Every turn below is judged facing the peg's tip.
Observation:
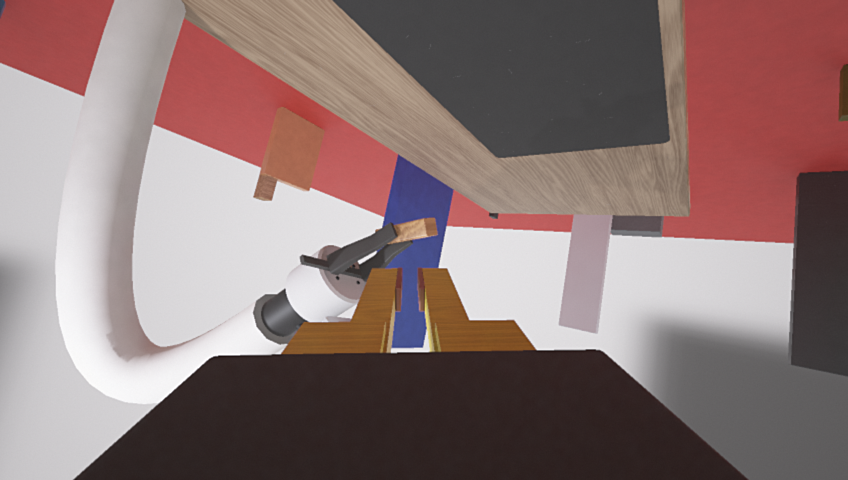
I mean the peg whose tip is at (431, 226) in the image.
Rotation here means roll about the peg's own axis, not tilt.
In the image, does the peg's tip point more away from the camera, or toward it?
Toward

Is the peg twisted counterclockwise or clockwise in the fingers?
Counterclockwise
